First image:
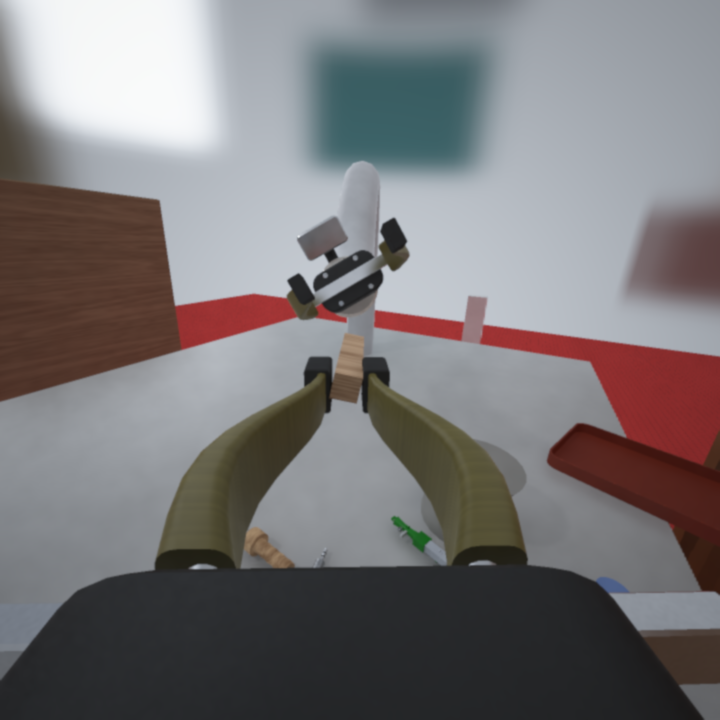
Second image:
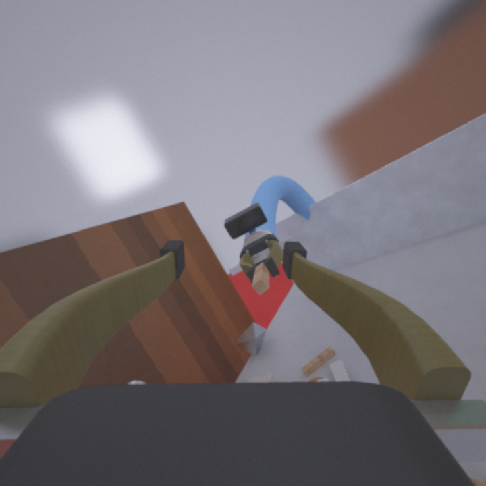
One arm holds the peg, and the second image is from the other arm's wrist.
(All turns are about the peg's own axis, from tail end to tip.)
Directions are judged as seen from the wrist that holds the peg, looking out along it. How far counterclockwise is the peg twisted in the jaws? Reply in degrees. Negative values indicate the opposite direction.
-11.0

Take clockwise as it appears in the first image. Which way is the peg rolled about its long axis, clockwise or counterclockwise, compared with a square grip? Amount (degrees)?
clockwise, 11.0 deg

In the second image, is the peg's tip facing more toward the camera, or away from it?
toward

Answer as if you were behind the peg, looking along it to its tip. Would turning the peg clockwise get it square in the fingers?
no

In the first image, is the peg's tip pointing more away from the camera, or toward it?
away
